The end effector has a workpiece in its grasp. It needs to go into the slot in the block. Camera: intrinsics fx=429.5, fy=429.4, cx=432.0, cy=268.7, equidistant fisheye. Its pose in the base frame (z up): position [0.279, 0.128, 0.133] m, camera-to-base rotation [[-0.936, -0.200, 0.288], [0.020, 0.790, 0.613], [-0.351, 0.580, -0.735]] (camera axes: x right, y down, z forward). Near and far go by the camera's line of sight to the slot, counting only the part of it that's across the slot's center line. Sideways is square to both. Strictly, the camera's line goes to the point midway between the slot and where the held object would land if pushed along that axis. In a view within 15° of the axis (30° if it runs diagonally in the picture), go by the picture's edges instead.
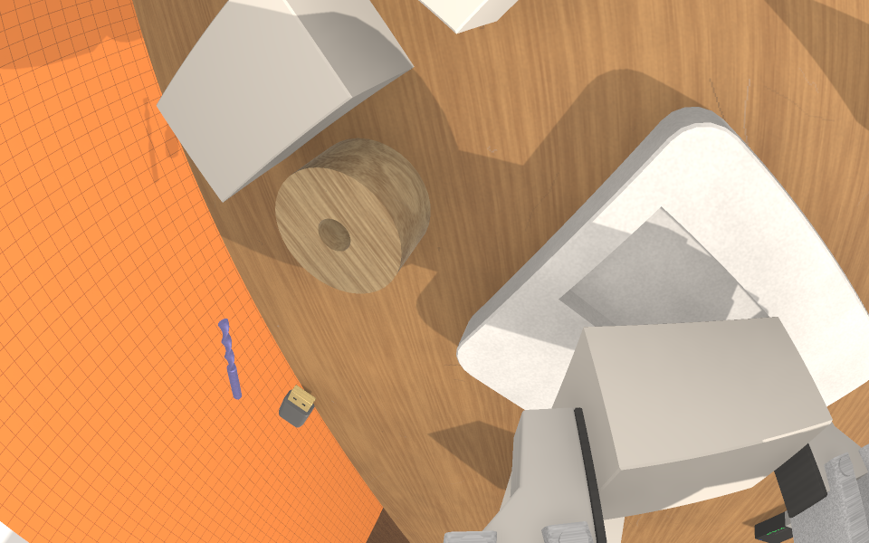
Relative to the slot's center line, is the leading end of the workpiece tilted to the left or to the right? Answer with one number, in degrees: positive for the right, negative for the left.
-16.4
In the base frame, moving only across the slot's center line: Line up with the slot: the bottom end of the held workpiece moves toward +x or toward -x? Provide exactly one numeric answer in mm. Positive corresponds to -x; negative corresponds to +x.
2.7
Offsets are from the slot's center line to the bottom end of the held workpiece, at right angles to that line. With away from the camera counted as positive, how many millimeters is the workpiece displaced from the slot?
3.8 mm
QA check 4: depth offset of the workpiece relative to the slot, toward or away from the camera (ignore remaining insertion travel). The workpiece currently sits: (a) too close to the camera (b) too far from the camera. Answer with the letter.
b
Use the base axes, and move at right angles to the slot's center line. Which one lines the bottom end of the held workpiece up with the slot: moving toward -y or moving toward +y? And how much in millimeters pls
5.4 mm -y
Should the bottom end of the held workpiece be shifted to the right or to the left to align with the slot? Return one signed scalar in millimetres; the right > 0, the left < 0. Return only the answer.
4.6
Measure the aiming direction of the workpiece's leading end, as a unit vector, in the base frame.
[0.34, -0.07, -0.94]
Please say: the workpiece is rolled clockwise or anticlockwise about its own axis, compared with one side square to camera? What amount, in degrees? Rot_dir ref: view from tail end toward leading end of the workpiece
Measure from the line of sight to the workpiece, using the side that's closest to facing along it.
35.0 degrees clockwise
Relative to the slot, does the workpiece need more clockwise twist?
Yes.
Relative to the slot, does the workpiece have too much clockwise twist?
No.
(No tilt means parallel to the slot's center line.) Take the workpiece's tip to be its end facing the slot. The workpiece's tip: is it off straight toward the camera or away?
Toward, by 11.9°.
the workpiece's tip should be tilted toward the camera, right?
no
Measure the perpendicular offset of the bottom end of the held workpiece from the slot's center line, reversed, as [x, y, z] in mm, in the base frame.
[-2.7, -5.4, 0.0]
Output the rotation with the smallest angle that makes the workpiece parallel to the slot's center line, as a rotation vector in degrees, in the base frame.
[4, 20, 0]
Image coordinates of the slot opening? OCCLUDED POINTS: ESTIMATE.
[682, 320]
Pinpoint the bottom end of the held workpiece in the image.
[666, 367]
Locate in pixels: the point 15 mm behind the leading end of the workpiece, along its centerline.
[686, 424]
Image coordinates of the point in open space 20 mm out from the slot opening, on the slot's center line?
[687, 386]
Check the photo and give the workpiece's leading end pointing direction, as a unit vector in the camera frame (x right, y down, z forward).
[0.01, -0.66, 0.75]
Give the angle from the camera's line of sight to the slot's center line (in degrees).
42.6
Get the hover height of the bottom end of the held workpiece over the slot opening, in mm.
10.9
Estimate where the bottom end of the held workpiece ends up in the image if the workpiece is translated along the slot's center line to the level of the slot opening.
[664, 334]
